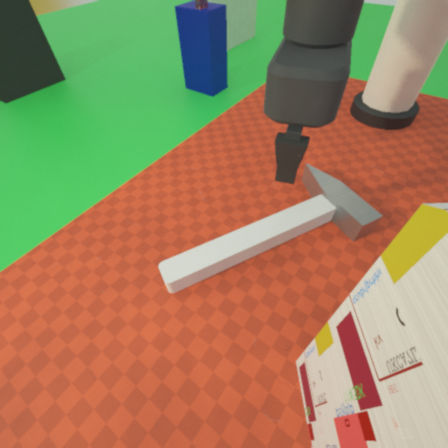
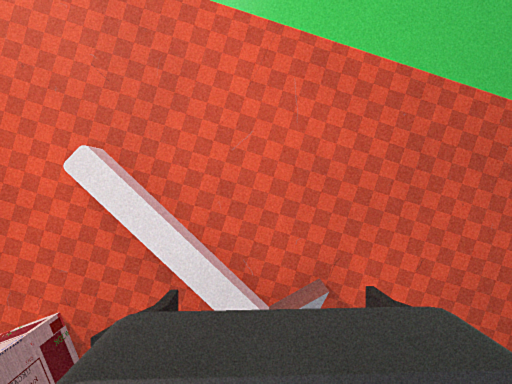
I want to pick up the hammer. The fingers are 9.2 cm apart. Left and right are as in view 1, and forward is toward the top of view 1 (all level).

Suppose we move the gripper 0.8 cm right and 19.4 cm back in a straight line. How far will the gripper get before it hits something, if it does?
About 9.7 cm
